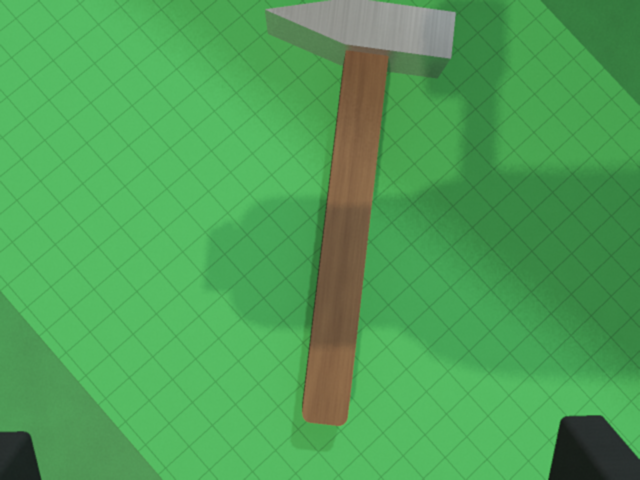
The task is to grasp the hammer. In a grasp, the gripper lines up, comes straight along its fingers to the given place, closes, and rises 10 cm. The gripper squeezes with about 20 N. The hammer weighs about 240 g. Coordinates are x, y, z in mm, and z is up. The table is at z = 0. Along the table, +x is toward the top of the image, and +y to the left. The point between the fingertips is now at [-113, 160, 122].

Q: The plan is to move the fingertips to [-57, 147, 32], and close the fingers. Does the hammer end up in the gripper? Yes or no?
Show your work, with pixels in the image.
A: Open fingertips: [204, 233] and [462, 230]
Their height above the table: 32 mm
Way in: clear.
Between the pads: nothing. They close 14 mm short of it.
Answer: No
